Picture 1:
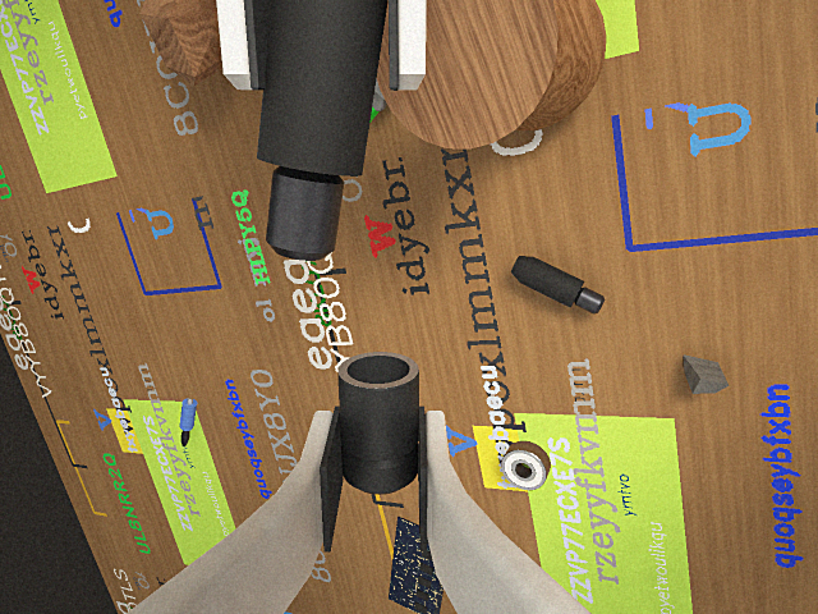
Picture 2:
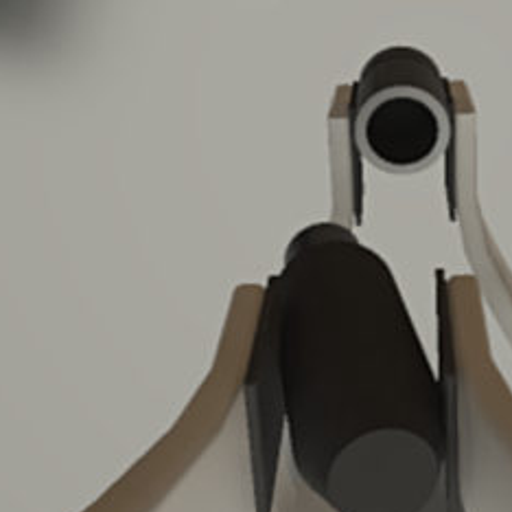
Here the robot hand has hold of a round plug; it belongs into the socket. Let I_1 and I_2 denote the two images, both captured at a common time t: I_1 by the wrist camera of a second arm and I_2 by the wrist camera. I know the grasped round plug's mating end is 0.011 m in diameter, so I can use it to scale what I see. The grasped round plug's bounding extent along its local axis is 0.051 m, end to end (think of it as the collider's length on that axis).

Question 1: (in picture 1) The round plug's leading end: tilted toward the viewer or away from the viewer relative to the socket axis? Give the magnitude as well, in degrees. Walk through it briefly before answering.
If it were straight, the round plug would be seen about 74° from end-on
It's seen about 76° from end-on
Its back end leans 76 - 74 = 2° away from the viewer, so its leading end points toward the viewer
Answer: 2° toward

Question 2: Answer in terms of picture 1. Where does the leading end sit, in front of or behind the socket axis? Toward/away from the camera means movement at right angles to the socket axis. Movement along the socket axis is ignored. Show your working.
Picture 1: leading end at (299, 254), socket at (378, 369)
Picture 2: leading end at (322, 254), socket at (402, 131)
Let g be the gap along the axis, d the offset away from picture 1's camera, and s the offset to the right in picture 1
s ≈ -12.7 mm
In picture 1 it looks 18.7 mm out along the axis: 0.89 g + 0.45 d + 0.03 s = 18.7
In picture 2 it looks 16.6 mm out along the axis: 0.36 g - 0.93 d - 0.11 s = 16.6
Solving: g = 24.8 mm, d = -6.7 mm
Answer: in front

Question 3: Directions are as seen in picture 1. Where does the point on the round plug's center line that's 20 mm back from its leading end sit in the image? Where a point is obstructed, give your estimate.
(315, 125)

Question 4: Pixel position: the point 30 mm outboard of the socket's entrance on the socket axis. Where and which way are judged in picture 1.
(375, 210)

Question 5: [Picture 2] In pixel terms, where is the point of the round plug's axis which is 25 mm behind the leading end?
(346, 341)

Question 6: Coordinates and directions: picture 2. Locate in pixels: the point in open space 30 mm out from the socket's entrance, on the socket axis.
(405, 214)

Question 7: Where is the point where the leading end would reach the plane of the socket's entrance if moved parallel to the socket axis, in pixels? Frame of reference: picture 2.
(331, 181)

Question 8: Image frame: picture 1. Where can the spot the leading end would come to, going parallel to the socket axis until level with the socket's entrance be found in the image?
(308, 390)

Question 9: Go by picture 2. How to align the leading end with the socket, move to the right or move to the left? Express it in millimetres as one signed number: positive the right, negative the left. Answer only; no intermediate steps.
11.1

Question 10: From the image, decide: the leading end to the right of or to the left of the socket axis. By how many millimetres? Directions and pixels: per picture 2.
11.1 mm left
